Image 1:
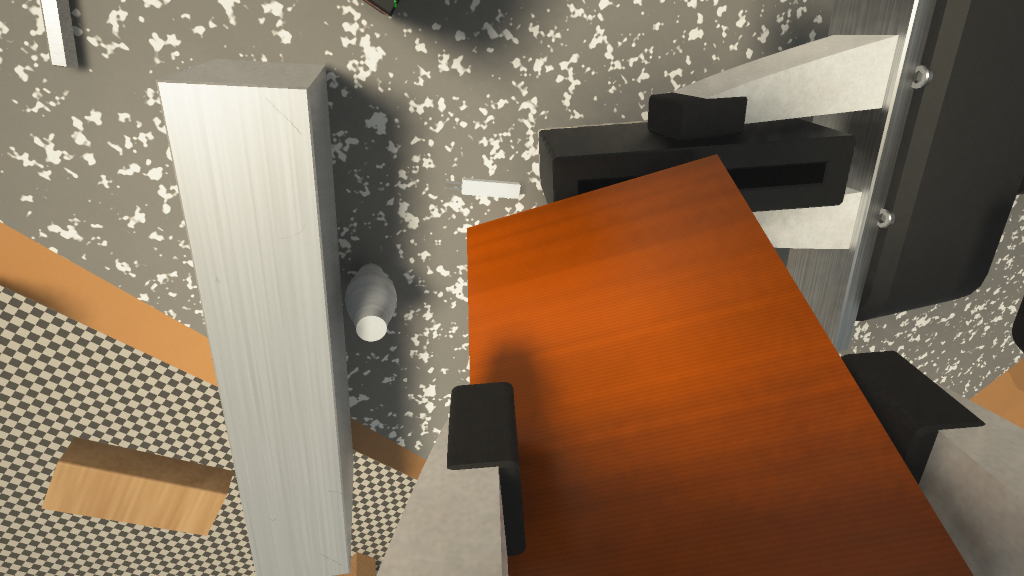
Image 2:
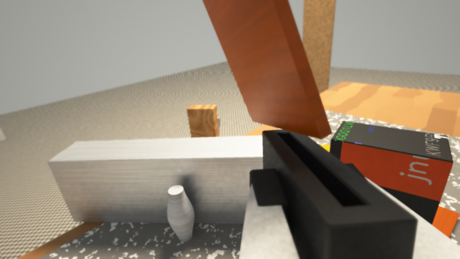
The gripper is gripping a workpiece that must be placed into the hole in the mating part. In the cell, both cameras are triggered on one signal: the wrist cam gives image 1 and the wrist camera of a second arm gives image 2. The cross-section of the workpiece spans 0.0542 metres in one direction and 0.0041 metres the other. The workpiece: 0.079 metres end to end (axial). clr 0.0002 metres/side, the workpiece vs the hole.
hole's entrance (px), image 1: [702, 182]
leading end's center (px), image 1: [588, 199]
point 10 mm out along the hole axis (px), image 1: [720, 195]
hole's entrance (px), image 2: [306, 155]
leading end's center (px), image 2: [281, 126]
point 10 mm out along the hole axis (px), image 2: [306, 121]
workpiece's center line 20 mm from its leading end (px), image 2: [263, 78]
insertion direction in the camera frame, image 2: [0.06, 0.97, 0.23]
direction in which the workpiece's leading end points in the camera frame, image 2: [0.39, 0.89, 0.23]
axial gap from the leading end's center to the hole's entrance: 3.1 mm
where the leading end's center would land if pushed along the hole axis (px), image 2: [281, 133]
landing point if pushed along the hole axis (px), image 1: [586, 195]
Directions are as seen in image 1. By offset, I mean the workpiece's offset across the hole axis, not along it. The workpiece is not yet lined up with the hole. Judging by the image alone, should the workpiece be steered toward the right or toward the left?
Toward the right
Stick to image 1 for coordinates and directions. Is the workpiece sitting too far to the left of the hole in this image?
Yes
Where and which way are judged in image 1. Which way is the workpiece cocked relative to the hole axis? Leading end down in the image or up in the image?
up
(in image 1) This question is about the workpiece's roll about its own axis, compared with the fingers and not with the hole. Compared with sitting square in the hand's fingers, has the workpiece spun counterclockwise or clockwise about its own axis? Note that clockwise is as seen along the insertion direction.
counterclockwise
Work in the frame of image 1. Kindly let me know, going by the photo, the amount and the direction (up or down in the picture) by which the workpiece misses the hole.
Down, 2.5 mm
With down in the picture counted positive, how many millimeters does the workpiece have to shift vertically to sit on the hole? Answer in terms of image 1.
-2.5 mm
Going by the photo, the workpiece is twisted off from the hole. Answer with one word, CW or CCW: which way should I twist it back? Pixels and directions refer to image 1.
CW
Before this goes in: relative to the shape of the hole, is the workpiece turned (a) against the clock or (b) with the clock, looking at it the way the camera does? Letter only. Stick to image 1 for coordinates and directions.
a
